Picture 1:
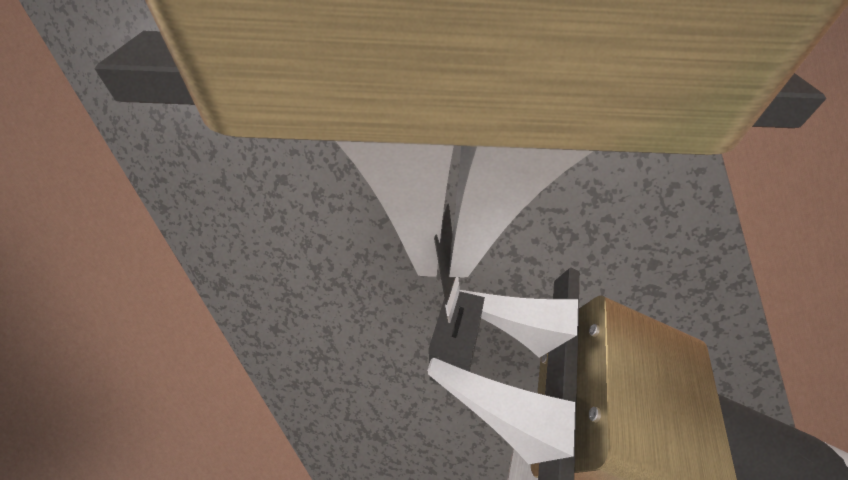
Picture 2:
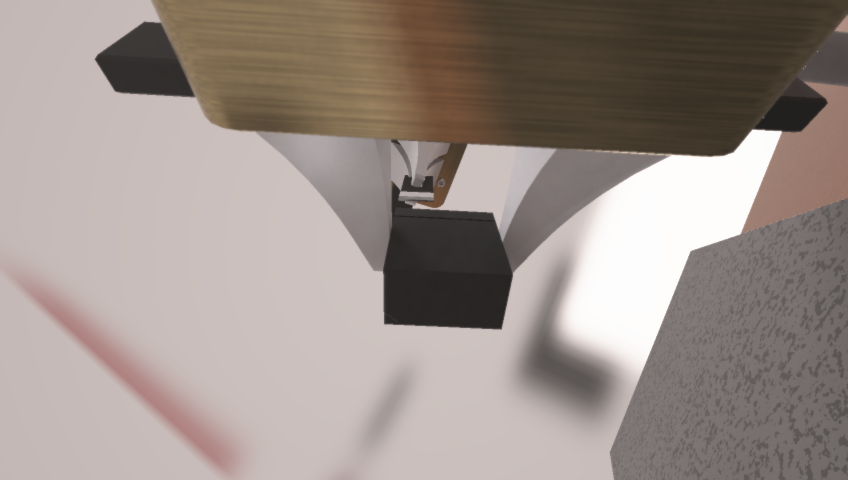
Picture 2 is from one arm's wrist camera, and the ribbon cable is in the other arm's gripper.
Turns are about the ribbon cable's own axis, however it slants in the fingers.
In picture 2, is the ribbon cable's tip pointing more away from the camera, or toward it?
toward
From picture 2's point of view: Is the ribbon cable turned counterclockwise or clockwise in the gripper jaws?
counterclockwise
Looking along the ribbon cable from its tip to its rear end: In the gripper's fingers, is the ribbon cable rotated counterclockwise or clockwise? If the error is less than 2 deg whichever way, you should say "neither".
counterclockwise
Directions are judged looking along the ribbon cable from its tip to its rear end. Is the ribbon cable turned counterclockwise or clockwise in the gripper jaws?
counterclockwise
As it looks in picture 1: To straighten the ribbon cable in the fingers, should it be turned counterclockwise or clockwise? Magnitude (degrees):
counterclockwise, 16 deg
